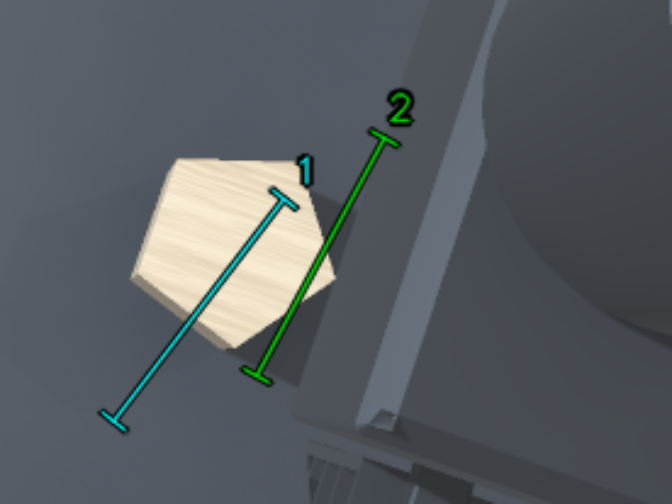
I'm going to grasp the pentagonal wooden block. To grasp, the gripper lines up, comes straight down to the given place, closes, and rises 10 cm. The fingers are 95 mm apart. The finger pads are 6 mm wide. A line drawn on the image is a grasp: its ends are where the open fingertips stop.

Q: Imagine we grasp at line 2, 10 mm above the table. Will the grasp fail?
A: Yes
